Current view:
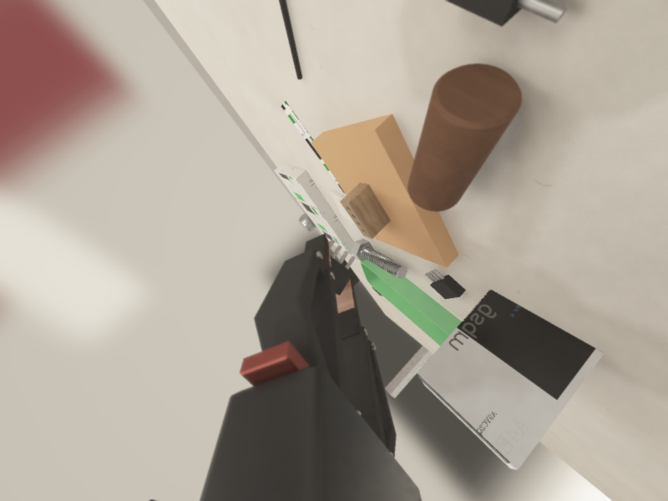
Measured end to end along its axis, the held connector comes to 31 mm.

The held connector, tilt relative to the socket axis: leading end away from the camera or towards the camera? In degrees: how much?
Away, 1°
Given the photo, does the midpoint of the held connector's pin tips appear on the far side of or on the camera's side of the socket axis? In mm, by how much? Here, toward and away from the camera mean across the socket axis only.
Hard to tell from this view: probably between 10.0 mm to the camera's side and 2.0 mm to the far side. A closer look or another angle would help.
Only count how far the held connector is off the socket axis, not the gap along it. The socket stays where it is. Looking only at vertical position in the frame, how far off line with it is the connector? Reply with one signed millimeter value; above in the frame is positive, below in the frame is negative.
-8.7 mm
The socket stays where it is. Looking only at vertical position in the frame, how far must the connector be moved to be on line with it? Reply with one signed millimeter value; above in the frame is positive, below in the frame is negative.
+8.7 mm
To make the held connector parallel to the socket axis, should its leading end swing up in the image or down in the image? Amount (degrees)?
Down, 14°
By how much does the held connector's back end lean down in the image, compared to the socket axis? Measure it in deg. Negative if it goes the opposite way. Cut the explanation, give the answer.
14
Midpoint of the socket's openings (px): (356, 220)
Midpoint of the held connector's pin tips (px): (343, 248)
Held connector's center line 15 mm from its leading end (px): (333, 265)
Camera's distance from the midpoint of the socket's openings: 21.0 cm
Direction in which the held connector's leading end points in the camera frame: [0.52, -0.84, 0.17]
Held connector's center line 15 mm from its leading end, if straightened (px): (329, 262)
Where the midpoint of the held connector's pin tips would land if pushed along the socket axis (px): (364, 228)
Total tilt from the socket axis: 14°
